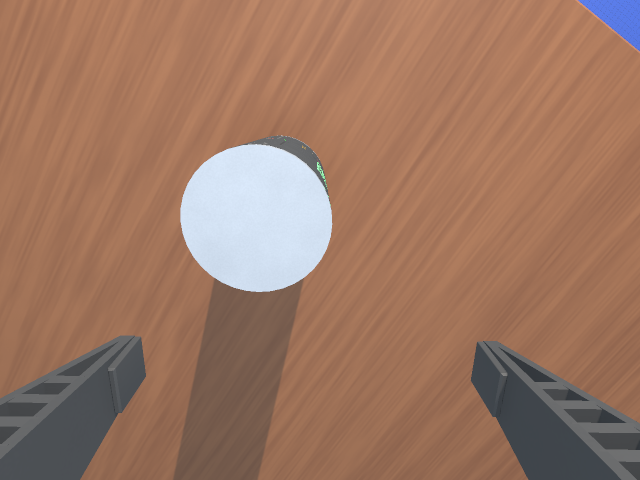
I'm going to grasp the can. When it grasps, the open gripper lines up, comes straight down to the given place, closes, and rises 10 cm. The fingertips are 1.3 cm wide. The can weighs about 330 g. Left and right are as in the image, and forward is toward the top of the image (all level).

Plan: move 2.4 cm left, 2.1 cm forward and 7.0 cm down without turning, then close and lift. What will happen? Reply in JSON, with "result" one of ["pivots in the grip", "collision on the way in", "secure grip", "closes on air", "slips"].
{"result": "secure grip"}

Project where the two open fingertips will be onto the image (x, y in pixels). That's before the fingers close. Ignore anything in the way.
(150, 224) and (363, 229)

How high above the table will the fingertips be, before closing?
11.7 cm

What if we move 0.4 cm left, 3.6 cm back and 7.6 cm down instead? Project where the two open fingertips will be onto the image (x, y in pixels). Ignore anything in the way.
(211, 329) and (399, 332)

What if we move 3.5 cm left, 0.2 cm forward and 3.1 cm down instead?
(83, 303) and (345, 307)

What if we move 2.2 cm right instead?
(219, 355) and (546, 360)

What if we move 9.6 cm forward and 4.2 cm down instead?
(160, 21) and (456, 30)

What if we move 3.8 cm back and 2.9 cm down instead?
(189, 396) and (432, 399)

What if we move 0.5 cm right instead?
(160, 356) and (489, 360)

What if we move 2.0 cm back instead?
(153, 411) and (465, 415)
